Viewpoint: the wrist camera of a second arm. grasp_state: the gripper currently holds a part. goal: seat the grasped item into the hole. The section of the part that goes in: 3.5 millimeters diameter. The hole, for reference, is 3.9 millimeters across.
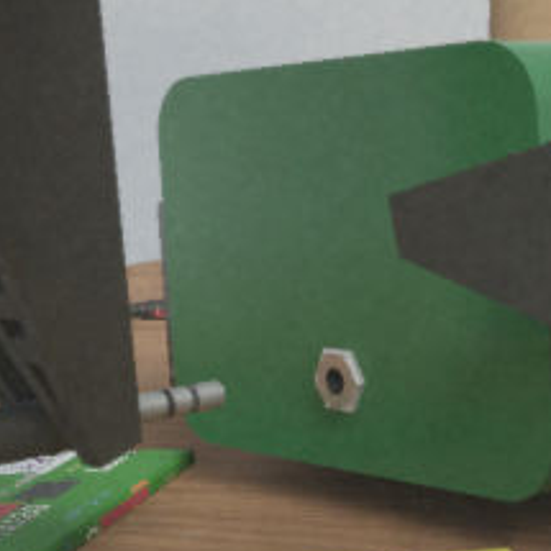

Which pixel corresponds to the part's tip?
(220, 393)

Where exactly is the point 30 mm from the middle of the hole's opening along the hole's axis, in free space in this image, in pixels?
(145, 421)

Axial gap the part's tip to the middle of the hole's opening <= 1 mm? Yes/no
No

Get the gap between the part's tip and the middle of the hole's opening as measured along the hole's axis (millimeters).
19

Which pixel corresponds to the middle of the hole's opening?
(335, 381)

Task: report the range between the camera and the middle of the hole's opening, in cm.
19.0 cm

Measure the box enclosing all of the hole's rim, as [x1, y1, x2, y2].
[325, 367, 344, 395]

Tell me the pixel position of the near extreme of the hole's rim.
(343, 379)

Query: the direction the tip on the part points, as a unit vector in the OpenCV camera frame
[0.71, -0.08, 0.70]

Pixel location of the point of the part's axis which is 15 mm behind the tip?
(114, 413)

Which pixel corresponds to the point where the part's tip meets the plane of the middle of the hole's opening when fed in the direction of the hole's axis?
(333, 370)

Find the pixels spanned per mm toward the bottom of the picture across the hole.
7.3

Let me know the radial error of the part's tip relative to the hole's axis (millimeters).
2
